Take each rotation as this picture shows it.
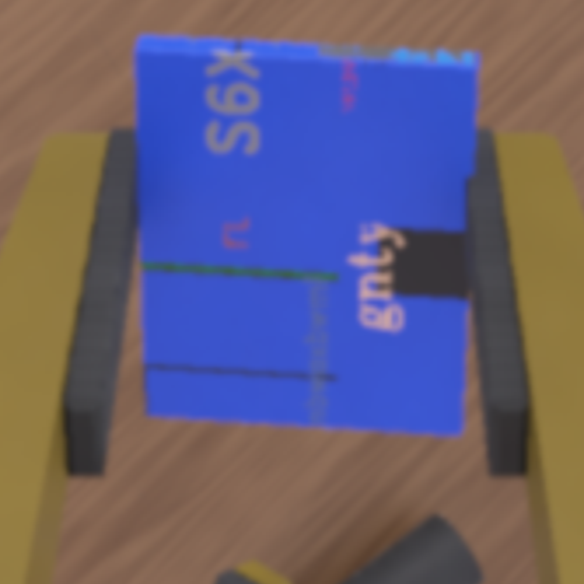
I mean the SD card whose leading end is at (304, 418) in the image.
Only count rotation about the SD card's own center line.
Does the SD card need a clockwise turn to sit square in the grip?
no
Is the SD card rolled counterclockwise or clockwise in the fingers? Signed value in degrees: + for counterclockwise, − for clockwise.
-4.9
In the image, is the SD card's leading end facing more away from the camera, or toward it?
away
